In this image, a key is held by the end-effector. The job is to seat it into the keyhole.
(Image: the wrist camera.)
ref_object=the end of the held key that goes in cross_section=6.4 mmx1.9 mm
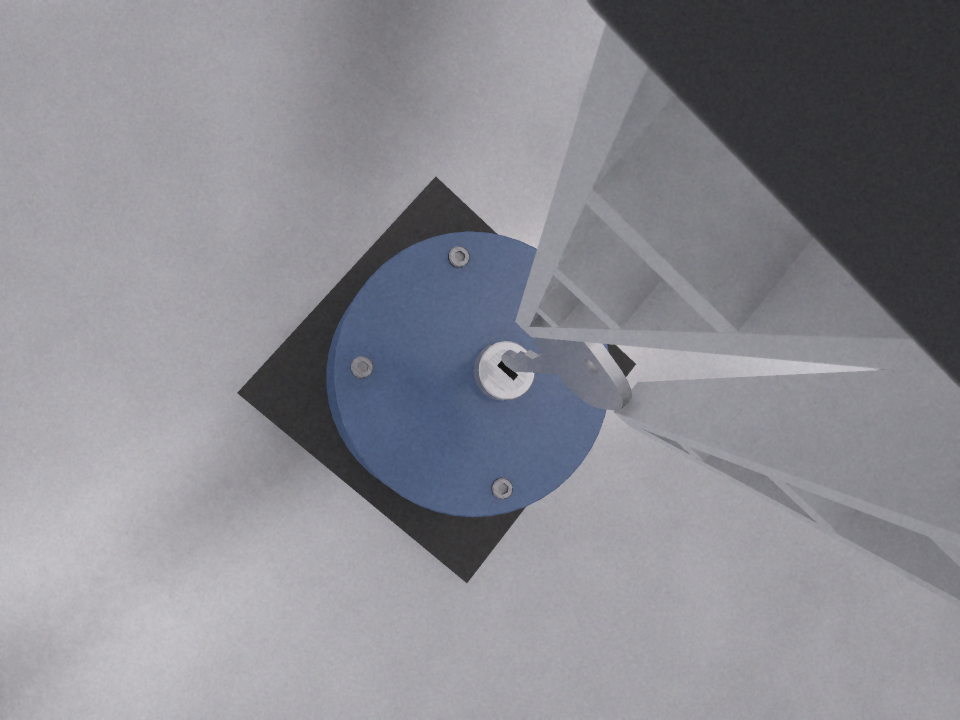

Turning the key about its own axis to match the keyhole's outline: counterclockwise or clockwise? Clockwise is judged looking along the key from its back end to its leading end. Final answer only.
Counterclockwise
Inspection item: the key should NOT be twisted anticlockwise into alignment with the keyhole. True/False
False
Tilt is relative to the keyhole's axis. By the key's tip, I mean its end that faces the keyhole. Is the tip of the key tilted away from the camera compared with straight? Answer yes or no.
no
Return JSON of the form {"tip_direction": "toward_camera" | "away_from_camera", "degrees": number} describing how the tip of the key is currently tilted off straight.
{"tip_direction": "toward_camera", "degrees": 4}
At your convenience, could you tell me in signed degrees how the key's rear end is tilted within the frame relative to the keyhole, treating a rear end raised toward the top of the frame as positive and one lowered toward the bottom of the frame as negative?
-4°
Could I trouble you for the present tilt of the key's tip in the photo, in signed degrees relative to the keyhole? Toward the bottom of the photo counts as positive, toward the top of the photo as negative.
-4°
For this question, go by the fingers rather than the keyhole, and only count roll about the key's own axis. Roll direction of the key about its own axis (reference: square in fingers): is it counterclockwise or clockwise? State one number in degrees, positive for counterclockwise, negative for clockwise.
-10
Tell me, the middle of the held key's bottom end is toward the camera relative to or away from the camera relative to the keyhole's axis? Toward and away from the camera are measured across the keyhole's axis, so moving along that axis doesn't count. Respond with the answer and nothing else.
Toward
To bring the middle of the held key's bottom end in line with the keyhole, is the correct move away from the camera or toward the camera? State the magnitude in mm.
Away, 2.6 mm
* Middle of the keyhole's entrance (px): (507, 370)
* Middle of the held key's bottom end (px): (505, 360)
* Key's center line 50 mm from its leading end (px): (589, 361)
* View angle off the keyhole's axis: 17°
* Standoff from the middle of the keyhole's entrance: 8.1 mm
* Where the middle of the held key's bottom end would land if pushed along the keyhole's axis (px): (497, 362)
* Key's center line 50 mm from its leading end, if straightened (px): (573, 346)
